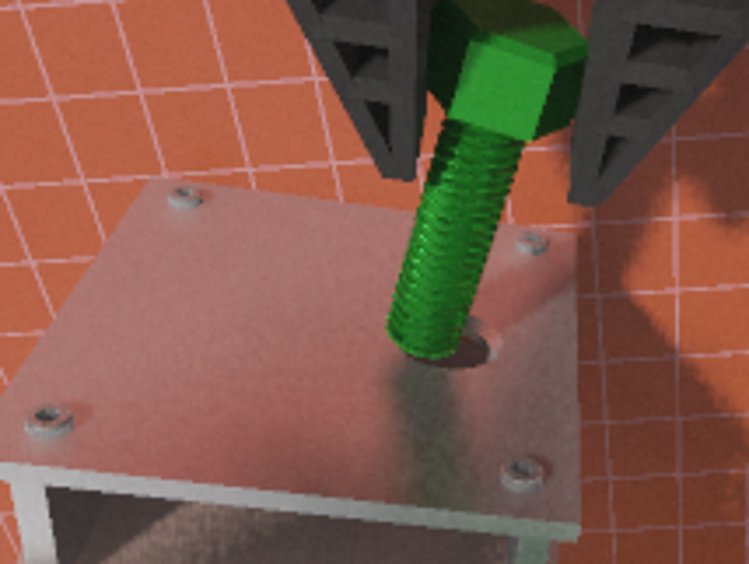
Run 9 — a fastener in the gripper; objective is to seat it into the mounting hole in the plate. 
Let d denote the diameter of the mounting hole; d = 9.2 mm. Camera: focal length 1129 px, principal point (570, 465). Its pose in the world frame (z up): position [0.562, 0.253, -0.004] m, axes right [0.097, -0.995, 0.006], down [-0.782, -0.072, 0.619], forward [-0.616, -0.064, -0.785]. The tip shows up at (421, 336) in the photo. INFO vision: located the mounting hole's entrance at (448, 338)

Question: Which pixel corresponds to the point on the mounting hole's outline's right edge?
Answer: (490, 342)

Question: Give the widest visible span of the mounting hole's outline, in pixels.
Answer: 86 px

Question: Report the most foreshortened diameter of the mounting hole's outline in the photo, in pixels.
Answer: 46 px

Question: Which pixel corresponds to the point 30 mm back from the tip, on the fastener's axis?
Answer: (505, 63)

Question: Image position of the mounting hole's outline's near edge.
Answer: (446, 362)

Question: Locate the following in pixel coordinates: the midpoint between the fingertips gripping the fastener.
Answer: (495, 159)

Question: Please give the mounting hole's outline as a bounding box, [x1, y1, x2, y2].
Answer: [405, 316, 490, 362]

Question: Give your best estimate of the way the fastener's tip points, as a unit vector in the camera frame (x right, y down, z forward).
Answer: [-0.32, 0.72, 0.62]

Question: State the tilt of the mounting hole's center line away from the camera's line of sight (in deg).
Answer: 58°

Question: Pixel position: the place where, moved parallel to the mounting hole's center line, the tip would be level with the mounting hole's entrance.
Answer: (420, 353)

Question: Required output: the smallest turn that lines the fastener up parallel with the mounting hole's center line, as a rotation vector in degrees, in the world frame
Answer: [0, 2, 10]

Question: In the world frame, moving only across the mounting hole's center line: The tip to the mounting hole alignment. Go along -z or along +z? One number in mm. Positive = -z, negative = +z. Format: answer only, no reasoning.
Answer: 3.6

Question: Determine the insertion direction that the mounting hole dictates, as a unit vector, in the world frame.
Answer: [-1.00, 0.05, 0.00]

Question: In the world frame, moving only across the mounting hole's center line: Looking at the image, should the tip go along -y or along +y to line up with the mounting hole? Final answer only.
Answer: -y

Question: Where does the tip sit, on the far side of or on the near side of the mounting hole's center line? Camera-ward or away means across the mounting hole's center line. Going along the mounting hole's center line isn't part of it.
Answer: near side

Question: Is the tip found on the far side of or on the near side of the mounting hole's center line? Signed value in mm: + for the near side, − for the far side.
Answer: 3.5

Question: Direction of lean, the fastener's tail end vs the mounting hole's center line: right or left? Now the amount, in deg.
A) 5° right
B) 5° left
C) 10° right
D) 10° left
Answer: C
